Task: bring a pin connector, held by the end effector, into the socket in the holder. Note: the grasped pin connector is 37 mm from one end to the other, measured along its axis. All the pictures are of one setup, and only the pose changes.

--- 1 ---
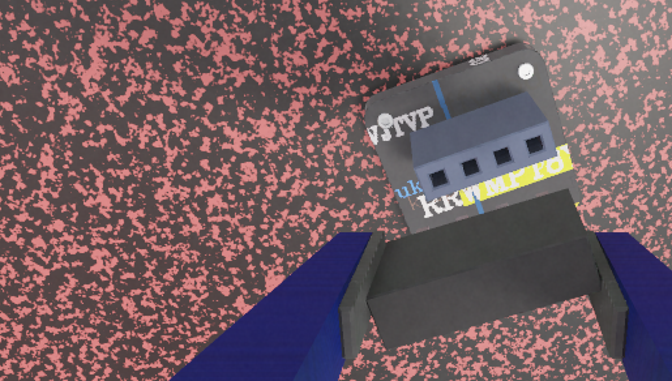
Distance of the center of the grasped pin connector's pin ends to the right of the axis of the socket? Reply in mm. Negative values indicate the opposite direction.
-4.3
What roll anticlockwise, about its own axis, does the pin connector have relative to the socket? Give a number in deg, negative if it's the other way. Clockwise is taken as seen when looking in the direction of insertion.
-0.9
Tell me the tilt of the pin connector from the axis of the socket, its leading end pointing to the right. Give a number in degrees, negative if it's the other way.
4.8
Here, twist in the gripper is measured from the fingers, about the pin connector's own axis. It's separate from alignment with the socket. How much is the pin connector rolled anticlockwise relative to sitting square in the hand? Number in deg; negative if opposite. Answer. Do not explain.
17.2
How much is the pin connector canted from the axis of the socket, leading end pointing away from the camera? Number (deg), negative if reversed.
8.4

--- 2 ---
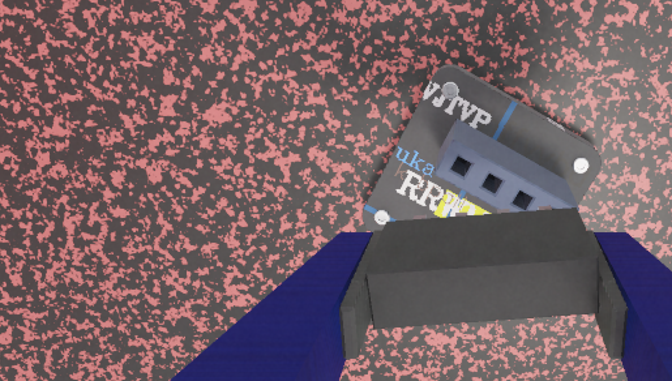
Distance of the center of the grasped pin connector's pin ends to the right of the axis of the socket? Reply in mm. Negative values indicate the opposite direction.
-5.5
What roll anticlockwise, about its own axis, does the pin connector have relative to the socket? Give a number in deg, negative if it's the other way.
33.9
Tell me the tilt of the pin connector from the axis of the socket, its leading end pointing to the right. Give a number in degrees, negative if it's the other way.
0.0
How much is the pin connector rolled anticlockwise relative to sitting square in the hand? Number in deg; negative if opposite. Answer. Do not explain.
4.3
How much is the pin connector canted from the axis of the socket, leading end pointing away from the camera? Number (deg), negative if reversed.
0.0

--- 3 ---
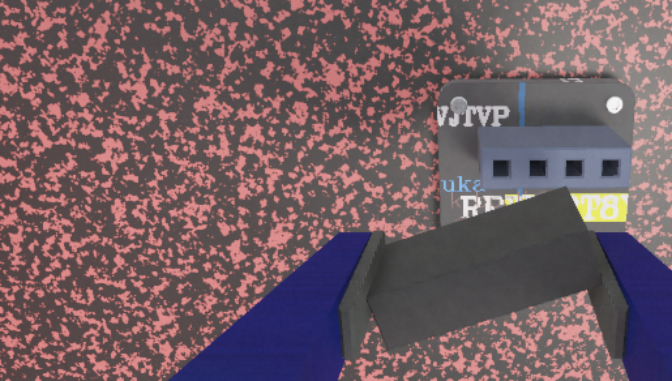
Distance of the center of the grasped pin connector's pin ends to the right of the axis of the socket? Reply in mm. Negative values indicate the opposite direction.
-16.7
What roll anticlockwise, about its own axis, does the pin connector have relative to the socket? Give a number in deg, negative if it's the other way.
18.5
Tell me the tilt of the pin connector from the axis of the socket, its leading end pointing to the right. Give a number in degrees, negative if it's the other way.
0.9
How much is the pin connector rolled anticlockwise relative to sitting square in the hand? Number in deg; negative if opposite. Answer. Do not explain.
18.6
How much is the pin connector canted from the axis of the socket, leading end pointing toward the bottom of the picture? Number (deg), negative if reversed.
0.5

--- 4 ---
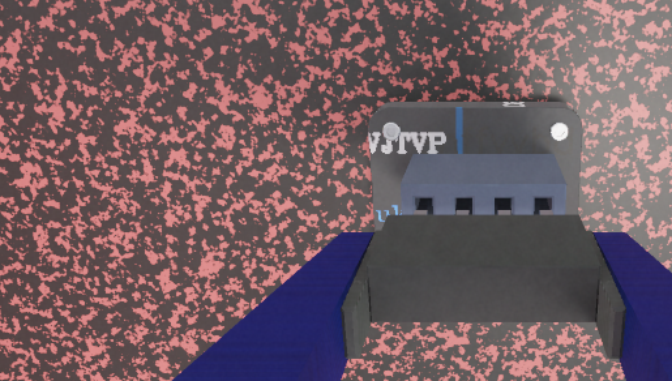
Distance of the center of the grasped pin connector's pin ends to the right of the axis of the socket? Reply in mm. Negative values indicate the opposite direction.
0.0
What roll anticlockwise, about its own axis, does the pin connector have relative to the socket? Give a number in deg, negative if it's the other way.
0.0
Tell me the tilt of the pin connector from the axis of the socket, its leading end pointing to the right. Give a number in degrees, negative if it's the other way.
0.0
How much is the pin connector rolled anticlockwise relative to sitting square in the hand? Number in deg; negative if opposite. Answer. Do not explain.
0.0
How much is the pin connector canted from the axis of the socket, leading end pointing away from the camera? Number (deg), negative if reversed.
0.0

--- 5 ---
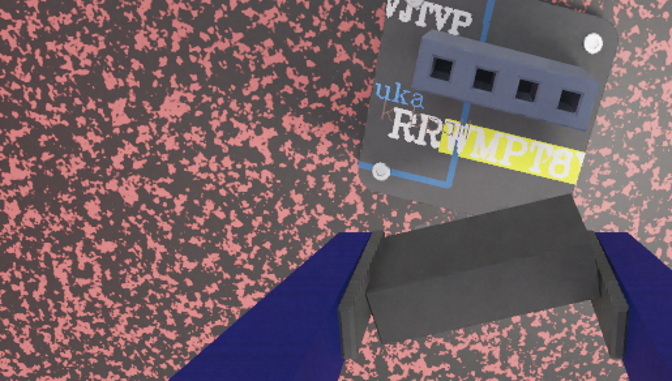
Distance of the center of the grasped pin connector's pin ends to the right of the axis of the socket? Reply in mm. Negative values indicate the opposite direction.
-4.1
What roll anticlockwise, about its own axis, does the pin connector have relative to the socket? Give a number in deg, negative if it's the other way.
27.5
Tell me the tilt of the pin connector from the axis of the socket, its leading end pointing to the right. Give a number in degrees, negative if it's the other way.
0.0
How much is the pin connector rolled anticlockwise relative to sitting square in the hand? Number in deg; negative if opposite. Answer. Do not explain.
13.7
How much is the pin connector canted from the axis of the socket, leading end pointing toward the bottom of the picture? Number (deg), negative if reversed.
0.0

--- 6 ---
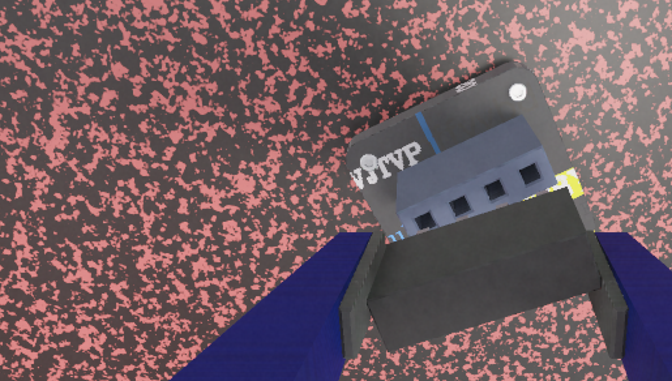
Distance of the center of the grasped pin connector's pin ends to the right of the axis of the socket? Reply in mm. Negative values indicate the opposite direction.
0.3
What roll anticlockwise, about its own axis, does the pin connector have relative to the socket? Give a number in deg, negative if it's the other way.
-5.8
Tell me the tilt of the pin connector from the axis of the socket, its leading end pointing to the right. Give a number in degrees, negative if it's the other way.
4.6
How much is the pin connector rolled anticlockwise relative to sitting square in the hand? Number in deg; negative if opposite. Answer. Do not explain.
18.5
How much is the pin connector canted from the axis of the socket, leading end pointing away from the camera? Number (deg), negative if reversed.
5.1

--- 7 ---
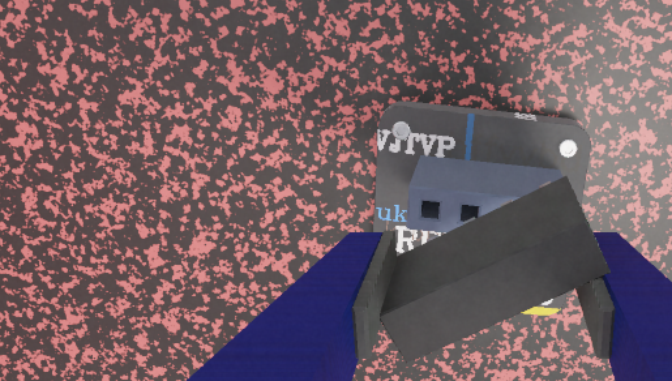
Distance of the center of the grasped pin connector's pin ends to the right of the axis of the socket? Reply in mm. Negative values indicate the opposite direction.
0.2
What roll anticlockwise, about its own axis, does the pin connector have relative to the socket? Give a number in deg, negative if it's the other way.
32.6
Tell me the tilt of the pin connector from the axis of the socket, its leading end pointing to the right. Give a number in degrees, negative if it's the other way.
0.0
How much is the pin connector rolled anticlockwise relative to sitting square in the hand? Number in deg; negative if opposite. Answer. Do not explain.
26.5
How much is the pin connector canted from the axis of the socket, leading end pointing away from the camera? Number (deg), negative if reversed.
0.0
